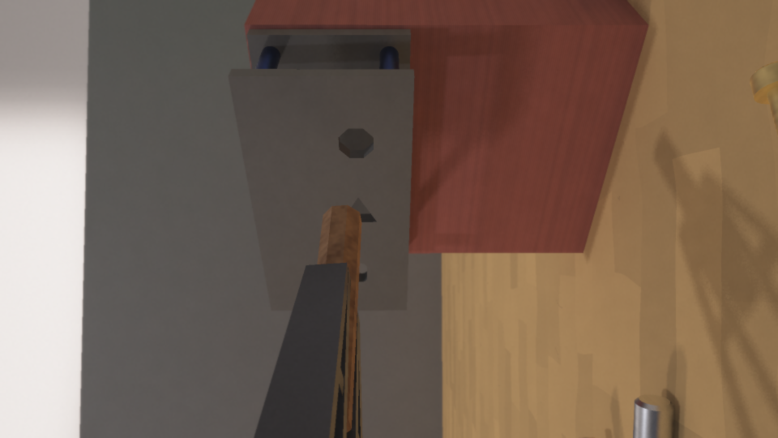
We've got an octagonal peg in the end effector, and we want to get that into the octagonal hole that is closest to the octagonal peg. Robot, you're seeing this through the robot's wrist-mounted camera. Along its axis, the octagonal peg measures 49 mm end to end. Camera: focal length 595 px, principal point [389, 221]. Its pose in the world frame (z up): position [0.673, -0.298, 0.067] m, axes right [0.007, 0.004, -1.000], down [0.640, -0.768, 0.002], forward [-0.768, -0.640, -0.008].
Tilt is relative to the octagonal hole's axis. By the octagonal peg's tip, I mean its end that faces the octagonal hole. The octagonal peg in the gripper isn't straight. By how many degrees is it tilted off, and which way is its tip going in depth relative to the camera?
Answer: 3°, tip toward the camera

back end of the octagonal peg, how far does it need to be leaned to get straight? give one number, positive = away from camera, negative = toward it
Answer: -3°

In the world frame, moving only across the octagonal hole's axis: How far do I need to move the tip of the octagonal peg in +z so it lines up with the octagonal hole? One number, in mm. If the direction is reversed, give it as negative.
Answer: -2.2

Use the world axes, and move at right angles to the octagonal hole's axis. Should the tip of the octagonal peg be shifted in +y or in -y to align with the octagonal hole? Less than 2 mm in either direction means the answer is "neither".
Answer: +y

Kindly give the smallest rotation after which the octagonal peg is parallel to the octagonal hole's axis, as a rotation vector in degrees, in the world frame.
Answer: [0, 0, 3]

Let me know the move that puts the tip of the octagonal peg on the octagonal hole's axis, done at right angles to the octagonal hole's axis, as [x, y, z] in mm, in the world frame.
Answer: [0.0, 4.0, -2.2]

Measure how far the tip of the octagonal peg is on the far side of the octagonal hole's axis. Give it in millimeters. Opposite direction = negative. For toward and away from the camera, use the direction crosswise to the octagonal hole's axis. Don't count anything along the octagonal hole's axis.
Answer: 4.2

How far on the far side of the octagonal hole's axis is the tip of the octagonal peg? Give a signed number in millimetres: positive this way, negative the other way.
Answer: 4.2
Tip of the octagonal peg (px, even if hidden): [342, 217]
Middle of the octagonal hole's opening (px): [356, 143]
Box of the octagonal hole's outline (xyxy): [338, 128, 373, 158]
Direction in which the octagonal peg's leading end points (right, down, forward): [0.00, -0.69, 0.73]
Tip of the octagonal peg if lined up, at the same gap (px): [352, 203]
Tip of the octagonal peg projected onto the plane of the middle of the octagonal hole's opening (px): [347, 157]
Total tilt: 3 degrees
